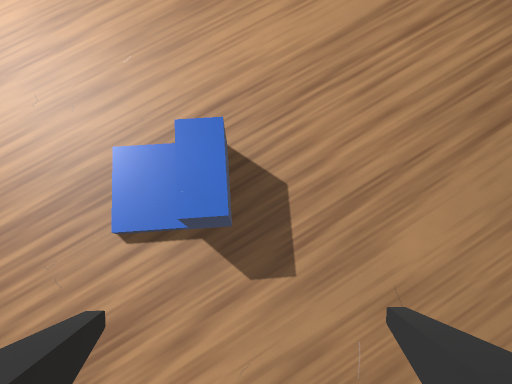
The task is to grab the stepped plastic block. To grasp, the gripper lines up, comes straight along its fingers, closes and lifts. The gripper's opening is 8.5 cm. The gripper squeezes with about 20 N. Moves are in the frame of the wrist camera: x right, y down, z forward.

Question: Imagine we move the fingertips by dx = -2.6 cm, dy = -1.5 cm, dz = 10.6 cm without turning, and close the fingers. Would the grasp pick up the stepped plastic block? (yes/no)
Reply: no

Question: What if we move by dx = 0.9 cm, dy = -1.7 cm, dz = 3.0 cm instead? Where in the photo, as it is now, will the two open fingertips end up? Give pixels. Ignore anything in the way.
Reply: [161, 246] and [381, 244]

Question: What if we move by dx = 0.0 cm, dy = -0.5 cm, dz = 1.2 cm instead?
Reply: [120, 291] and [373, 288]

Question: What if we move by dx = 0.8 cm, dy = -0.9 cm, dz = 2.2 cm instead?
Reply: [153, 273] and [387, 271]
